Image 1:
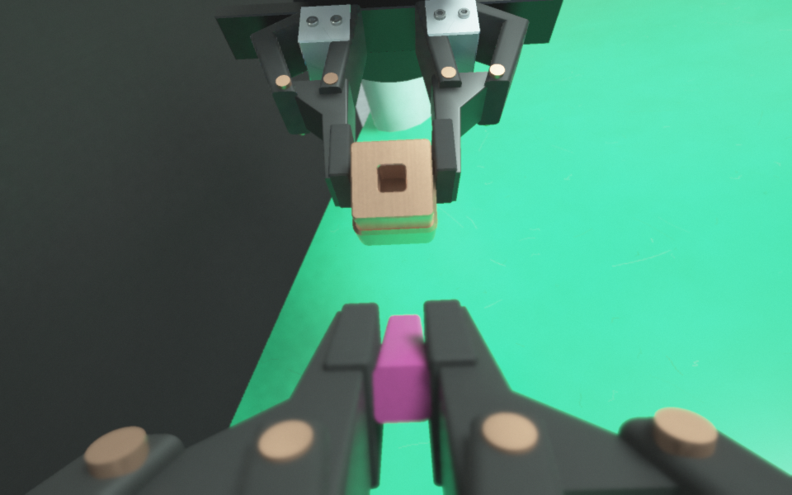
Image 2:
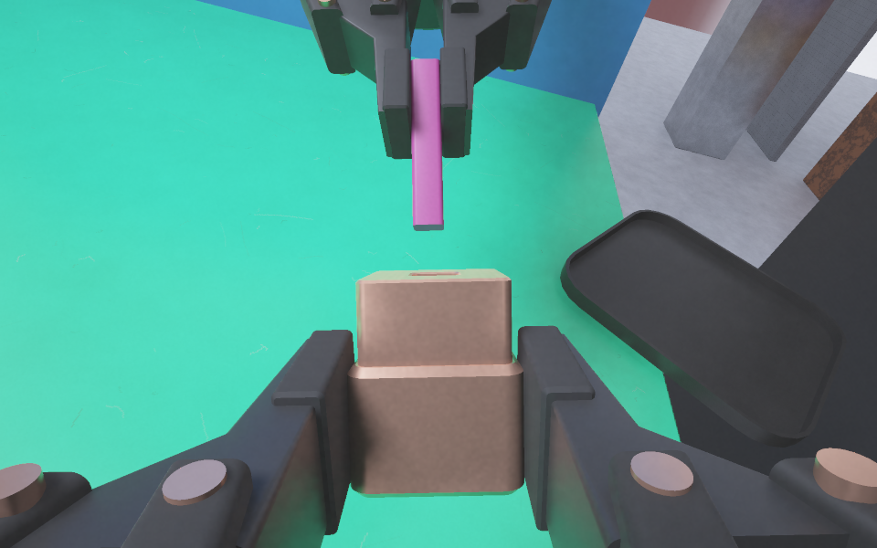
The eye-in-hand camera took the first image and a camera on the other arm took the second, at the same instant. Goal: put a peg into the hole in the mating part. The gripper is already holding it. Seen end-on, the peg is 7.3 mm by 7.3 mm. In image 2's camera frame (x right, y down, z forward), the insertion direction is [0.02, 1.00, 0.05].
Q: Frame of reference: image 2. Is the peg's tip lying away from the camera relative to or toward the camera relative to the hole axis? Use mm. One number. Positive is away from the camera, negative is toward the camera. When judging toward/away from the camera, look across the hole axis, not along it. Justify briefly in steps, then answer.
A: Image 2: tip at (428, 227), hole at (434, 273)
Image 1: tip at (404, 331), hole at (391, 178)
Let g be the gap along the axis, d the offset away from image 2's camera, and s the offset to the right in image 2
s ≈ -1.0 mm
In image 2 it looks 11.1 mm out along the axis: 1.0 g + 0.07 d = 11.1
In image 1 it looks -34.2 mm out along the axis: 0.34 g - 0.94 d + 0.08 s = -34.2
Solving: g = 8.3 mm, d = 39.3 mm
Answer: 39.3
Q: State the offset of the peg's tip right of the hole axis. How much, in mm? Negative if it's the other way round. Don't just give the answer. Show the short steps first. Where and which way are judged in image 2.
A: Tip at (428, 227), hole at (434, 273)
Gap along the axis ≈ 8.4 mm
Pushed straight in, it lands at (429, 262)
Its miss has a component of 4.9 px left
Scale that way ≈ 5.01 px/mm
Offset = 4.9 / 5.01 = 1.0 mm
Answer: -1.0
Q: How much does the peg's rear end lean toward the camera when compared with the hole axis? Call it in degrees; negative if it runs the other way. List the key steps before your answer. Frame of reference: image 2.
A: If it were straight, the peg would be seen about 92° from end-on
It's seen about 102° from end-on
Its rear end leans 102 - 92 = 10° away from the camera, so its tip points toward the camera
Answer: -10
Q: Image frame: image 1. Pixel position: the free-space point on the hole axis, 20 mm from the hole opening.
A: (386, 146)
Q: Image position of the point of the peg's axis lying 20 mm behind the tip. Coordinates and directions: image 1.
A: (403, 353)
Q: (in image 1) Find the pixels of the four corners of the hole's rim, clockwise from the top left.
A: (376, 165), (405, 163), (406, 191), (377, 192)
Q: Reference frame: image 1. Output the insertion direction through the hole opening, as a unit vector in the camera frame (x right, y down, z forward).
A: [0.03, 0.20, 0.98]
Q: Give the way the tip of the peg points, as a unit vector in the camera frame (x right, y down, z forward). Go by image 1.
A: [0.02, 0.01, 1.00]
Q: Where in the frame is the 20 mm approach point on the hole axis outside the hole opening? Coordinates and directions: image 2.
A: (432, 145)
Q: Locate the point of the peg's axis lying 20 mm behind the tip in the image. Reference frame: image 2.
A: (427, 147)
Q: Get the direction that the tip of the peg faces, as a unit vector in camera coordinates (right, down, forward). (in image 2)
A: [0.02, 0.99, -0.13]
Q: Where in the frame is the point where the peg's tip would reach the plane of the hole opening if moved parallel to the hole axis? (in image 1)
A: (405, 330)
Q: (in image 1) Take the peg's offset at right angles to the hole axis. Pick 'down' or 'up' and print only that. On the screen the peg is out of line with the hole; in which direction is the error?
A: down
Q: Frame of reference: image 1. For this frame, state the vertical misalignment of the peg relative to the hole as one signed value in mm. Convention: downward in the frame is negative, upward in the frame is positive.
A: -39.3 mm
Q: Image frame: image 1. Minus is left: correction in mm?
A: -3.6 mm
